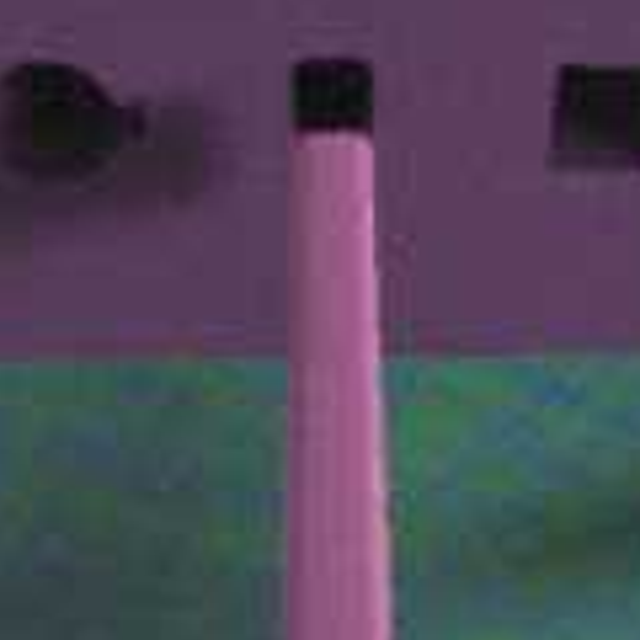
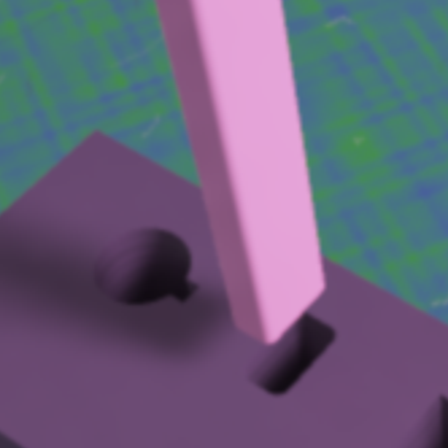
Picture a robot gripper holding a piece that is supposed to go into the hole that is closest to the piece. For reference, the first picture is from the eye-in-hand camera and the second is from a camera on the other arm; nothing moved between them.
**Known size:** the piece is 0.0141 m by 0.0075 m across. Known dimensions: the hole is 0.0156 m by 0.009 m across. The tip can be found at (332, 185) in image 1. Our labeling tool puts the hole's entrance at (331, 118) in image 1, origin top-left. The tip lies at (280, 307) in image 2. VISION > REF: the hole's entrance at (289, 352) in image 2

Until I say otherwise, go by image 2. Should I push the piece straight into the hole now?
Yes. It's lined up and straight, so push it straight in.

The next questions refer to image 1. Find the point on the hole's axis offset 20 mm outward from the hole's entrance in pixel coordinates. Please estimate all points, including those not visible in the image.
(332, 235)

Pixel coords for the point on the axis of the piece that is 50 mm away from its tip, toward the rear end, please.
(335, 589)

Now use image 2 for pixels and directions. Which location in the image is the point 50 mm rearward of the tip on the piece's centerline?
(231, 62)

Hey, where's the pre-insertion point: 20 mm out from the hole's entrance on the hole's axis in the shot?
(273, 274)

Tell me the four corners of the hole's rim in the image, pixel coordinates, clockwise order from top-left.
(297, 307), (341, 332), (280, 400), (236, 373)

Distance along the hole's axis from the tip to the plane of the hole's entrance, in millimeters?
12.0 mm

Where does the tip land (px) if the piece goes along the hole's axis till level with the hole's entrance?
(289, 352)

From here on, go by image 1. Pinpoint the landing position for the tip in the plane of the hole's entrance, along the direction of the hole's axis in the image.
(331, 118)

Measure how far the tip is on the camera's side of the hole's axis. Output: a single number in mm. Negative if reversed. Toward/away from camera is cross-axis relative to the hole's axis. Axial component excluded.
0.0
